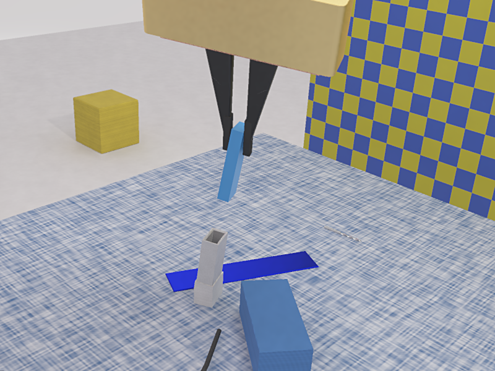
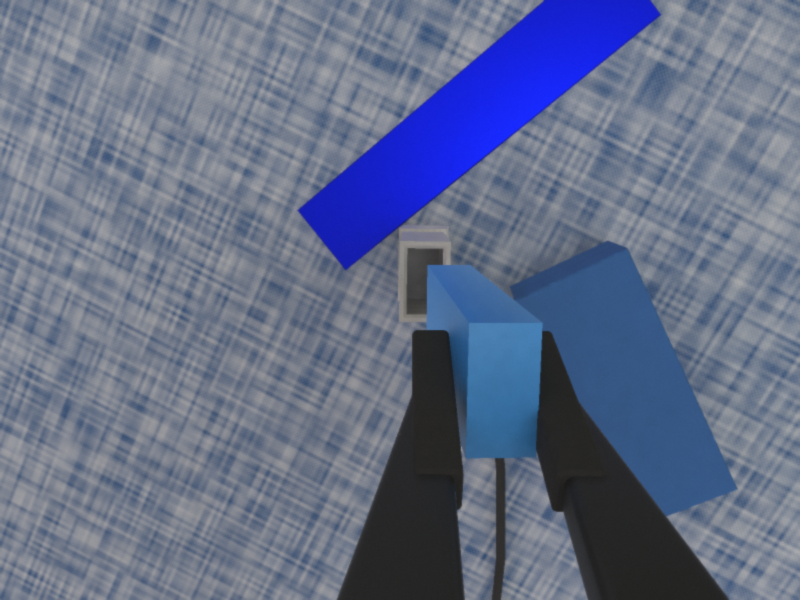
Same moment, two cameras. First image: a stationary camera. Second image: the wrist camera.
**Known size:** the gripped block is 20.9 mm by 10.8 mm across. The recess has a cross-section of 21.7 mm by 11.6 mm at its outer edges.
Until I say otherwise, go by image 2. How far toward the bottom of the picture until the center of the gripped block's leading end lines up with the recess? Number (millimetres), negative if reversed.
0
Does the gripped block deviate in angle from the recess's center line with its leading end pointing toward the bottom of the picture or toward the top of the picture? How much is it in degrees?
0°
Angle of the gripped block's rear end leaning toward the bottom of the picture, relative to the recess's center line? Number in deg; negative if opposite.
0
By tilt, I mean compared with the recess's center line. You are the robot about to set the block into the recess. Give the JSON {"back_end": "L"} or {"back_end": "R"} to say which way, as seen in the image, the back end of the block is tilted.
{"back_end": "R"}
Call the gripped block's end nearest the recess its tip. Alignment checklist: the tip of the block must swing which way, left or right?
right
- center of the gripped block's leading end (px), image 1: [226, 195]
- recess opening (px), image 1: [215, 236]
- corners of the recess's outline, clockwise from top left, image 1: [213, 229], [224, 232], [216, 243], [205, 239]
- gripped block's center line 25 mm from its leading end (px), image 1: [231, 171]
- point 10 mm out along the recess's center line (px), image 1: [216, 227]
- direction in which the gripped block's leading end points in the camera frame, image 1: [-0.20, 0.85, 0.48]
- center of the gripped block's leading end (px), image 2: [448, 305]
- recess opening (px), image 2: [424, 282]
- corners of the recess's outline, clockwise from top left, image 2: [407, 248], [443, 248], [441, 315], [406, 314]
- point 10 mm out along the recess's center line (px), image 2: [425, 286]
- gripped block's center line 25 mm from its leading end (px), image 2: [461, 327]
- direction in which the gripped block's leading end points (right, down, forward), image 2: [-0.05, -0.18, 0.98]
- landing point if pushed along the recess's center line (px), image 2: [439, 280]
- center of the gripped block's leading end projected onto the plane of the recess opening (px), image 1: [220, 237]
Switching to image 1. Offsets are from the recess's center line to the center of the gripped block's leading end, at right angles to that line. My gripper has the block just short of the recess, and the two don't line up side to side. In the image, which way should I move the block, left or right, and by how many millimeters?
Left, 5 mm
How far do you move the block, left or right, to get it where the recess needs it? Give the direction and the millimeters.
5 mm left
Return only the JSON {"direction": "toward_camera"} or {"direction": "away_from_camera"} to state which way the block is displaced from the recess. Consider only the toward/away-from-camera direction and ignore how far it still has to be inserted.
{"direction": "toward_camera"}
